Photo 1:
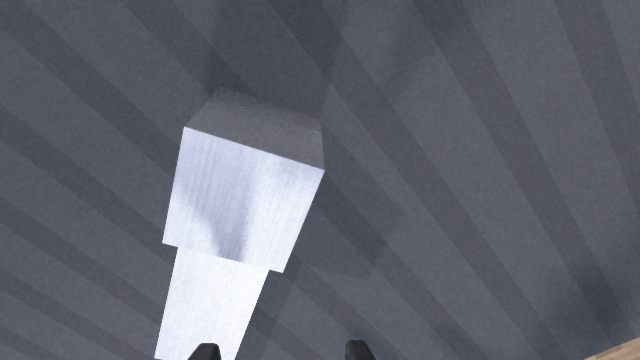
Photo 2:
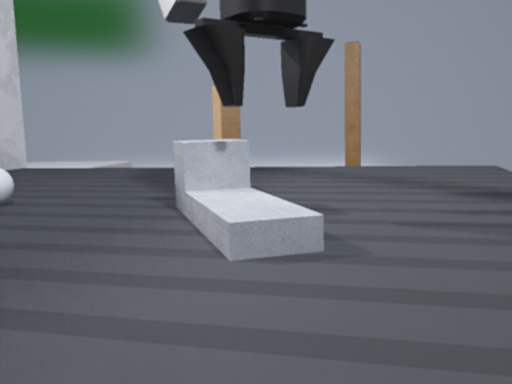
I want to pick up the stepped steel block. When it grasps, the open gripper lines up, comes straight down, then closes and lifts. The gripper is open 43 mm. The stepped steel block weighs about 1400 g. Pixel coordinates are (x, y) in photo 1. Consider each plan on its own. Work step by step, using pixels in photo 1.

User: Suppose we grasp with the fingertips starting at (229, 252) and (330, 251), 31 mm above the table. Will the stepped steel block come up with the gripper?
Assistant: Way in: clear.
The fingers overlap it by 18 mm from their tips.
They meet a corner or a slope.
That's too steep for friction to hold.
Answer: No

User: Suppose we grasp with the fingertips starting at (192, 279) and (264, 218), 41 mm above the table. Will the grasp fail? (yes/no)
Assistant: Way in: a finger hits the stepped steel block at (259, 213).
Answer: yes
